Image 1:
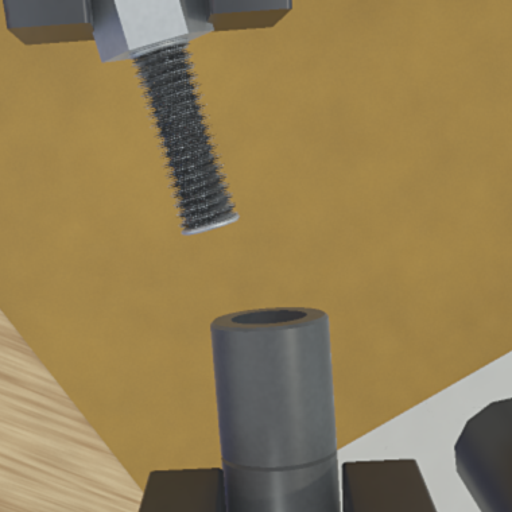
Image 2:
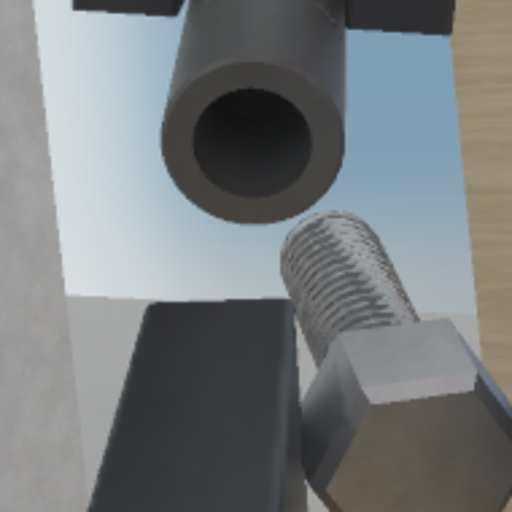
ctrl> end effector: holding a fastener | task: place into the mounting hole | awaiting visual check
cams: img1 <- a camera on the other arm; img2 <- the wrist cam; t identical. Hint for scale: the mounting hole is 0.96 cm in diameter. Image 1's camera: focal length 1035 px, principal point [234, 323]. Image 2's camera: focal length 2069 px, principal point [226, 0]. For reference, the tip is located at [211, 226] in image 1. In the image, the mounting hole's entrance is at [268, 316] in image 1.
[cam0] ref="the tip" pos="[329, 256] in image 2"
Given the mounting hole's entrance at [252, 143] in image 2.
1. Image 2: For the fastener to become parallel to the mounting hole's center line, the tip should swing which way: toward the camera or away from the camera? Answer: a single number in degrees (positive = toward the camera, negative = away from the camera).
2
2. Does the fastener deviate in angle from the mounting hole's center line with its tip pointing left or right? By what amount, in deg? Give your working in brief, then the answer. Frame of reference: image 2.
Tip at [329, 256]
30 mm back along its center line: [422, 466]
If it were straight, that would be at [324, 476]
The difference has a component of 97.7 px right
At about 16.26 px/mm, that's 97.7 / 16.26 = 6.0 mm
Its rear end leans asin(6.0 / 30) = 12° that way, so its tip points left
So: Left, 12°
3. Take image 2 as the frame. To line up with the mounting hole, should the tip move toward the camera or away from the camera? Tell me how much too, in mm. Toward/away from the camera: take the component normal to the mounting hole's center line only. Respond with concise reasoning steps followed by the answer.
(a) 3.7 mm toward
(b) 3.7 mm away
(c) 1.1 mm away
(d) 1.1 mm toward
Image 2: tip at [329, 256], mounting hole at [252, 143]
Image 1: tip at [211, 226], mounting hole at [268, 316]
Let g be the gap along the axis, d the offset away from image 2's camera, and s the offset to the right in image 2
s ≈ 6.6 mm
In image 2 it looks 7.7 mm out along the axis: 0.4 g + 0.91 d - 0.04 s = 7.7
In image 1 it looks 12.0 mm out along the axis: 0.99 g + 0.17 d = 12.0
Solving: g = 11.5 mm, d = 3.7 mm
So: a
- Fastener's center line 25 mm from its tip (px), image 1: [153, 31]
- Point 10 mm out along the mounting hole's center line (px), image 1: [263, 237]
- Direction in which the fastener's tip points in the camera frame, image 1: [0.28, 0.94, 0.19]
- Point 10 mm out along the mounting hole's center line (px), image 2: [246, 196]
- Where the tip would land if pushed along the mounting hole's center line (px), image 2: [331, 191]
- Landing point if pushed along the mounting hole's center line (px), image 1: [218, 315]
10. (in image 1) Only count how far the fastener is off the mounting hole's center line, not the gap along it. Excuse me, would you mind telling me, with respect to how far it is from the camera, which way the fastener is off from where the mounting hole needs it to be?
Too far from the camera
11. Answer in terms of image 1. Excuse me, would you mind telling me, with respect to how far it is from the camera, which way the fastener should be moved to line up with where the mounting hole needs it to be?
Nearer the camera
